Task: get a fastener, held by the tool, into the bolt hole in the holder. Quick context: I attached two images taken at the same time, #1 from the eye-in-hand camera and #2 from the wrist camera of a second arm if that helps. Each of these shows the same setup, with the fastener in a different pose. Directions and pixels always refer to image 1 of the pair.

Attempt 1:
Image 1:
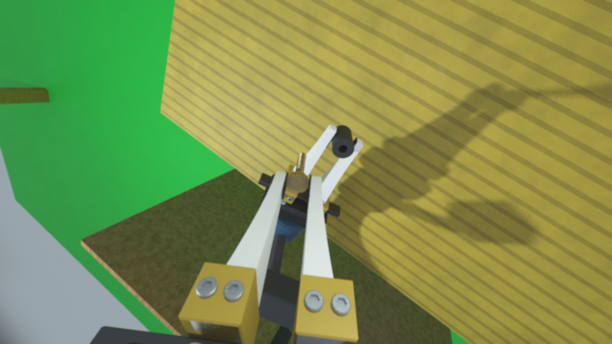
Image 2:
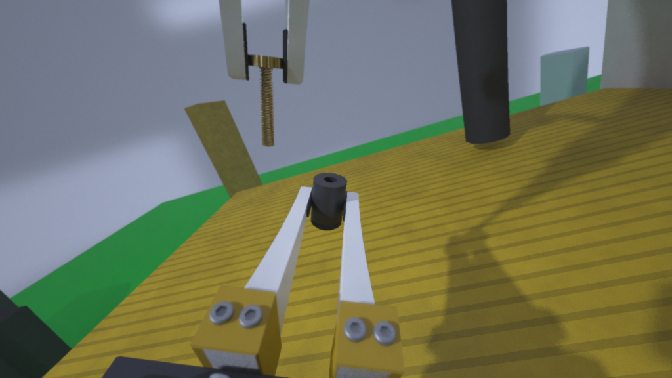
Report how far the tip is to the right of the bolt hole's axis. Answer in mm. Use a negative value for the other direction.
-32
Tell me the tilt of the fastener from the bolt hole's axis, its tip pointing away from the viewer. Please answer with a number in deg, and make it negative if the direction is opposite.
3
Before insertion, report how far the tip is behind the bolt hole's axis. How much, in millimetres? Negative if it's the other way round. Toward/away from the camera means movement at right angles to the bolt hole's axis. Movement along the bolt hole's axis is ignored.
-5
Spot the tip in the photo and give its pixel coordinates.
x=302, y=155

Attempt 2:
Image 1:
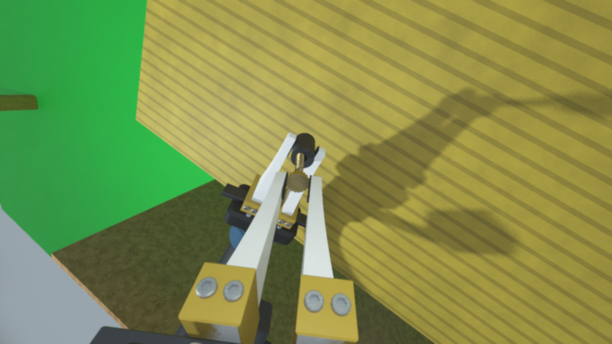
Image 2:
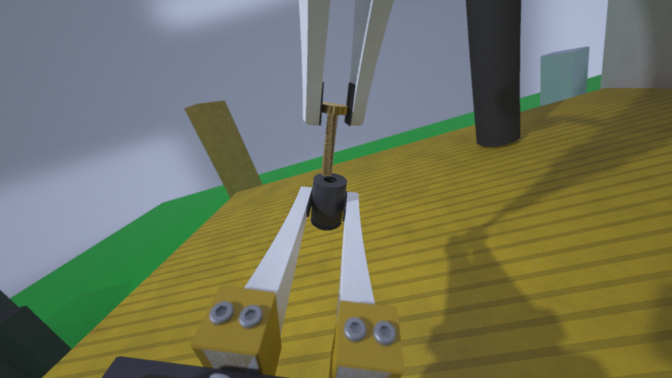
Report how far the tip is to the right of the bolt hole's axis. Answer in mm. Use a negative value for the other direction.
-2
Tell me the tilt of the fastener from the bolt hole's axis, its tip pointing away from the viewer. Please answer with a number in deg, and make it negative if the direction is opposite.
3
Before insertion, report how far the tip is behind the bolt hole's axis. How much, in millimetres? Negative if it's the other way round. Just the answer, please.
-3
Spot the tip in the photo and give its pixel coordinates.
x=300, y=156

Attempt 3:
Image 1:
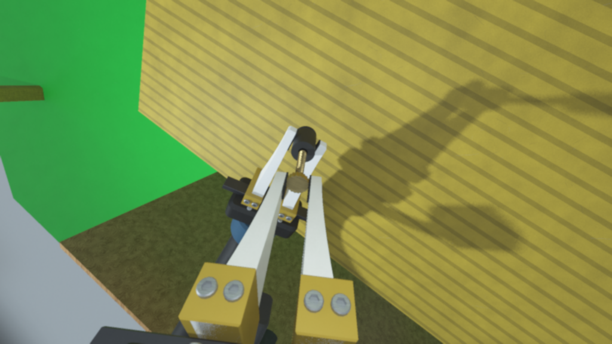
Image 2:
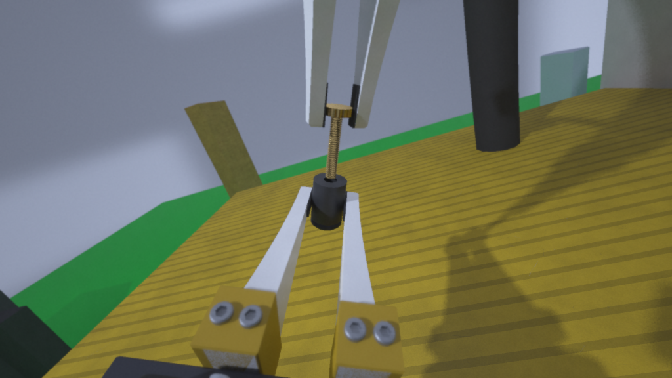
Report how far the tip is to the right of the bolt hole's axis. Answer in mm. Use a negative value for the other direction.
0
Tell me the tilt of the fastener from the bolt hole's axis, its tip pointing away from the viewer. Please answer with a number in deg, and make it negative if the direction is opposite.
0
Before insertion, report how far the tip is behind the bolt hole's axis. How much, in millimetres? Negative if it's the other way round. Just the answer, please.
0
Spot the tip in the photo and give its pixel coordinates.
x=302, y=153

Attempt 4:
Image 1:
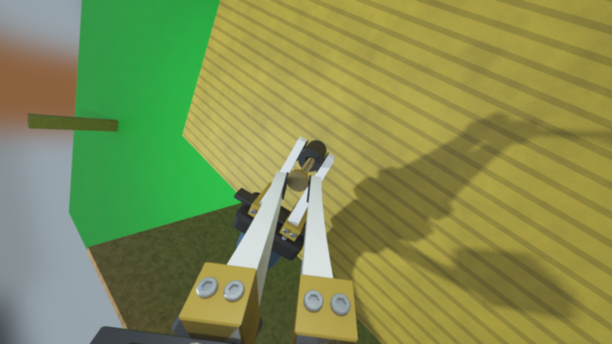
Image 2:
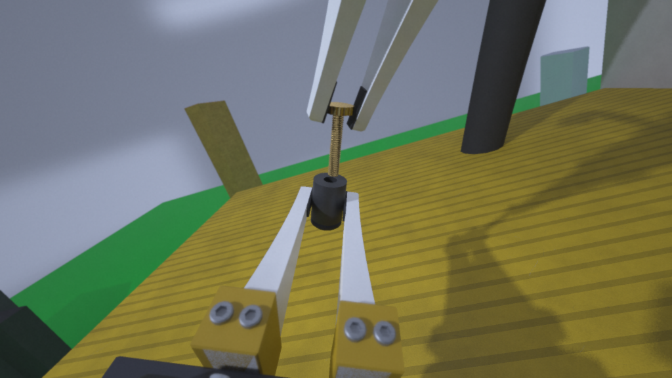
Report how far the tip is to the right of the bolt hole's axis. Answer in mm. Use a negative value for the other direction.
2
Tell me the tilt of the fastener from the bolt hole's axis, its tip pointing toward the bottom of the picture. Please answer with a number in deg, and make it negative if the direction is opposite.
0
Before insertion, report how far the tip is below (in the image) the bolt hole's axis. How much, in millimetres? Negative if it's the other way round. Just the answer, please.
-1
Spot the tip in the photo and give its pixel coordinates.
x=311, y=161

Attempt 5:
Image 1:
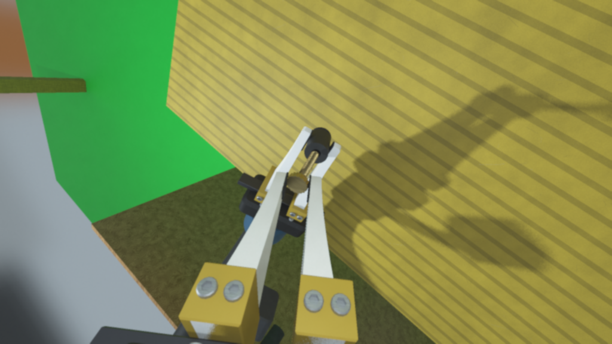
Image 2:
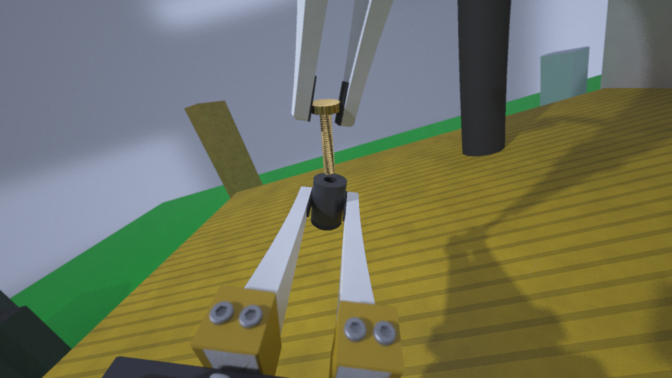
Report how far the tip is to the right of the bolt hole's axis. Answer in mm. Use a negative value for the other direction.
-1
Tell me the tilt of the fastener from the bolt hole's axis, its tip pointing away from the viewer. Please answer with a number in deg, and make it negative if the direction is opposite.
-3
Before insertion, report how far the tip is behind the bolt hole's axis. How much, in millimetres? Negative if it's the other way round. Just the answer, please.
-1
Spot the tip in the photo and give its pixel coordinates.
x=315, y=154
